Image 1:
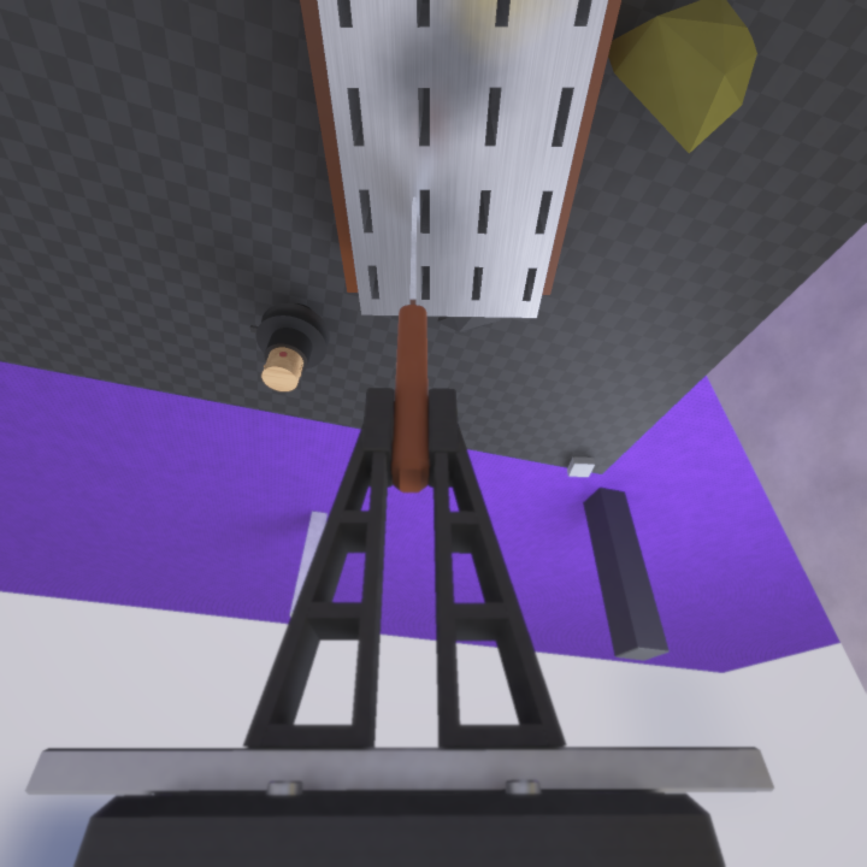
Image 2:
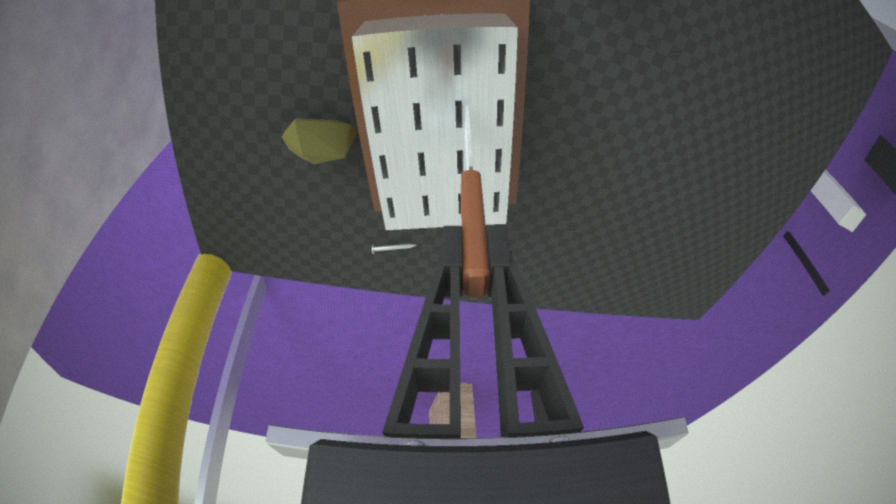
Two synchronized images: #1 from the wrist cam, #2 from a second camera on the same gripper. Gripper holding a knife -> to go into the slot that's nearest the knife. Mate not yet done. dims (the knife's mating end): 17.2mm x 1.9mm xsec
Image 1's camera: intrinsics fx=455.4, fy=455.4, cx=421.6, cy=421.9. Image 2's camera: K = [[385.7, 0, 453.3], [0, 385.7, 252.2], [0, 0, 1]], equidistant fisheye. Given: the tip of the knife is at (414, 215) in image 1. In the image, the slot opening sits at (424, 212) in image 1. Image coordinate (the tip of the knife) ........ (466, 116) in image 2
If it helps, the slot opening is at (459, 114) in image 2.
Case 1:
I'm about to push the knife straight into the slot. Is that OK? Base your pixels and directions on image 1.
Not yet. Swing the knife's rear end 2.6 deg left, pivoting on its leading end. Shift the knife 4.5 mm right. Then push it straight in.

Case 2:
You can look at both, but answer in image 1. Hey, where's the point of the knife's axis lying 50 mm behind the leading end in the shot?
(413, 281)

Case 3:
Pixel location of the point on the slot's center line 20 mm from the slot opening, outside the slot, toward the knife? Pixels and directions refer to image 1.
(423, 235)

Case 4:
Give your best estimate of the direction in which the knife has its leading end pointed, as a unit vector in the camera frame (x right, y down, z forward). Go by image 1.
[0.00, -0.78, 0.63]

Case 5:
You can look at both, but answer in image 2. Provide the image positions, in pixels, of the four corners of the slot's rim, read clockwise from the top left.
(455, 100), (462, 100), (462, 127), (455, 128)

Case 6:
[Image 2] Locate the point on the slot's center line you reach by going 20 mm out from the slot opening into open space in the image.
(460, 128)

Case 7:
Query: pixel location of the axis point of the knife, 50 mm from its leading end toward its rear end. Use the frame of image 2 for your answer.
(469, 156)

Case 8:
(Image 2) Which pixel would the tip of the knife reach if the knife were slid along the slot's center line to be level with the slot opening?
(466, 114)

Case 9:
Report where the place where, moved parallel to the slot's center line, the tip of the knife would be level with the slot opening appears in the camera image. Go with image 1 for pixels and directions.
(414, 212)

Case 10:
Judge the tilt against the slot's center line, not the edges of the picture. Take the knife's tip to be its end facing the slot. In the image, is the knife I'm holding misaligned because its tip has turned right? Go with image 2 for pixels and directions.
Yes

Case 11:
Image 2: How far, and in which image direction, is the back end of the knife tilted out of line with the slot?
2.4° to the left
